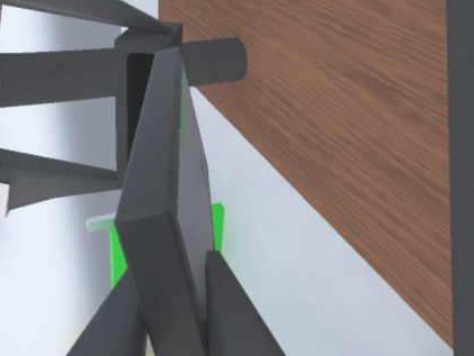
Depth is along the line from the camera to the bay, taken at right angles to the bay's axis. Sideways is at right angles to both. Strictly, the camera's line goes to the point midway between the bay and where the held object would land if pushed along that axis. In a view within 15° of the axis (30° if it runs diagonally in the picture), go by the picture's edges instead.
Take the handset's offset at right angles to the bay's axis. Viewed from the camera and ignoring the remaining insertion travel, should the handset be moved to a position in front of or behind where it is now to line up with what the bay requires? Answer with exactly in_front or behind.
behind

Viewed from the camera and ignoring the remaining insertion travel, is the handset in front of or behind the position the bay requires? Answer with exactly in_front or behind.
in_front

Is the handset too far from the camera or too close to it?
Too close to the camera, by 11.5 mm.

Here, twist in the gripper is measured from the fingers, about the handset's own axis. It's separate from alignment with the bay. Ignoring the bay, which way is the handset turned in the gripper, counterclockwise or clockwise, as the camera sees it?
It's turned counterclockwise in the gripper.

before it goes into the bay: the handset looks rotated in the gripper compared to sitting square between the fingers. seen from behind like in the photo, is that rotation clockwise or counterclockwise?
counterclockwise

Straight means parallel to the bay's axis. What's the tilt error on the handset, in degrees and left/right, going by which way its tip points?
6° left

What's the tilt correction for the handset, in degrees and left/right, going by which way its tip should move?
6° right

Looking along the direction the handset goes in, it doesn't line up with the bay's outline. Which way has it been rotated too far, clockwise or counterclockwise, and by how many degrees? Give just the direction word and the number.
counterclockwise 14

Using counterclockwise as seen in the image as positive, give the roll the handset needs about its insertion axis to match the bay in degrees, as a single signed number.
-14

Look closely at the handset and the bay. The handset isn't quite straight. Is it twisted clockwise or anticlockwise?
anticlockwise

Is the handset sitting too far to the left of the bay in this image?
No

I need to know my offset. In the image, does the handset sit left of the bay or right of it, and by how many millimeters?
Right of it, 14.2 mm
